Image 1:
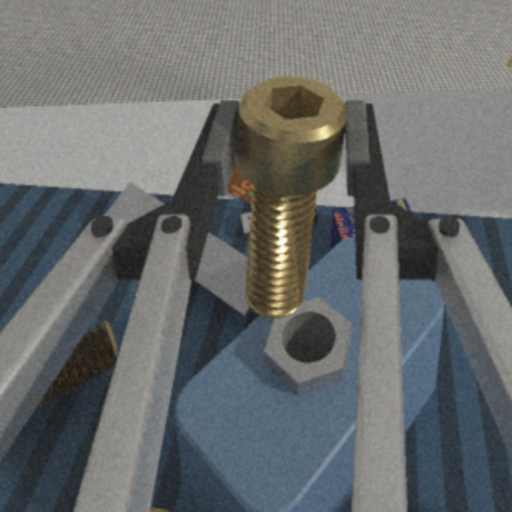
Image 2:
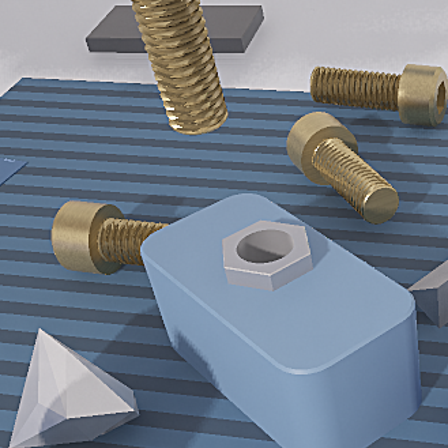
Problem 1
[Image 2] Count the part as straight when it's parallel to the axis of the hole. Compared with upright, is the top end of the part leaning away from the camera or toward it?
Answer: toward
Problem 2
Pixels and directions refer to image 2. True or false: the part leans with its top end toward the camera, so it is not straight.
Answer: True
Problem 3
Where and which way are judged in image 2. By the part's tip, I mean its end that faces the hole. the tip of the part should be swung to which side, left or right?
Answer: left
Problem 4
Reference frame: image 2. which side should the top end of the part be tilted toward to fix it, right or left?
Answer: right
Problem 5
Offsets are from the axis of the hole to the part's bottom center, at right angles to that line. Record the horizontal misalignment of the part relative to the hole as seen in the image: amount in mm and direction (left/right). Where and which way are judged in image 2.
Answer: 12.2 mm left
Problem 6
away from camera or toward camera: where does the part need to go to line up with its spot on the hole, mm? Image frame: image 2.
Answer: toward camera, 16.3 mm
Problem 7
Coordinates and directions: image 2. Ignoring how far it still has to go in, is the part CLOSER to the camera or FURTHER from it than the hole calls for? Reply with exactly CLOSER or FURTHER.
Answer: FURTHER
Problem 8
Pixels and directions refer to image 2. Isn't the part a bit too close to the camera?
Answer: No
